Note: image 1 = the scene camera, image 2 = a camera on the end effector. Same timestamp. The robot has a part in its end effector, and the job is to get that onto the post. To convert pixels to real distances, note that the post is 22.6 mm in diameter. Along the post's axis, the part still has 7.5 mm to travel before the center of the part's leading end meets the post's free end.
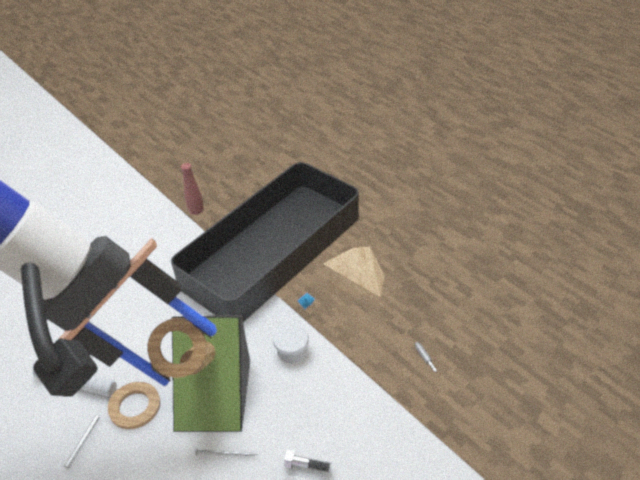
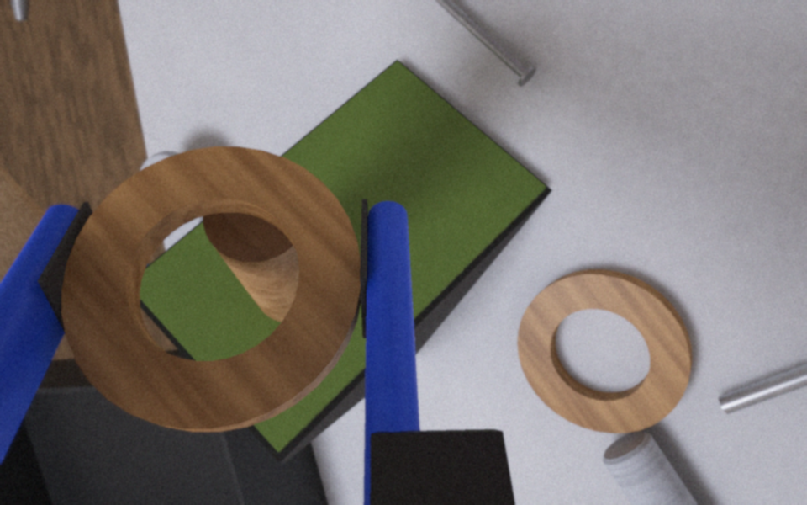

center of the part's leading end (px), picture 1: (177, 346)
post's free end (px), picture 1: (191, 362)
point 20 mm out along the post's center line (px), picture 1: (186, 366)
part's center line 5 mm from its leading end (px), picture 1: (176, 347)
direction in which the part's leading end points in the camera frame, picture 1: [0.04, -0.01, 1.00]
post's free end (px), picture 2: (255, 212)
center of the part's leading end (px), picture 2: (222, 286)
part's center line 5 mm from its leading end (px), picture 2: (215, 278)
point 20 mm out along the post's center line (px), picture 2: (234, 170)
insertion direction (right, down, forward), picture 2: [-0.02, 0.34, 0.94]
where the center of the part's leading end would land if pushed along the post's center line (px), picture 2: (231, 296)
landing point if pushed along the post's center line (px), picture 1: (180, 345)

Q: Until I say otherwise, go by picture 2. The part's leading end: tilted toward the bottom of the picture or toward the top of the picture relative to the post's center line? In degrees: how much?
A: down, 1 deg

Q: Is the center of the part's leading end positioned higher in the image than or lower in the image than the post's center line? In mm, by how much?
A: lower, 18.7 mm

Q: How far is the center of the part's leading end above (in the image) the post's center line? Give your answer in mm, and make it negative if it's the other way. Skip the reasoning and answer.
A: -18.7

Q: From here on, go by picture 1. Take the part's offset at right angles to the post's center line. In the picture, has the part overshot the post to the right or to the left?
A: It has overshot to the left.

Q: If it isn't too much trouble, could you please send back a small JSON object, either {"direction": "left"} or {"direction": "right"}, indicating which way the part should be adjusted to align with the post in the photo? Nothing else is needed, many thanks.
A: {"direction": "right"}
